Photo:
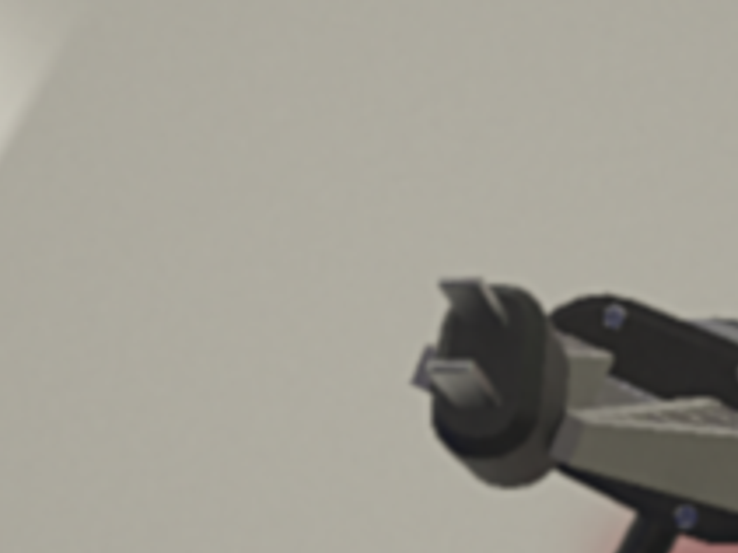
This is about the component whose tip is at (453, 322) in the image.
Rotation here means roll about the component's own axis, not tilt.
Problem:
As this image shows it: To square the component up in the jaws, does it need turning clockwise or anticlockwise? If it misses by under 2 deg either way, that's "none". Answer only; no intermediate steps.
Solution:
Clockwise
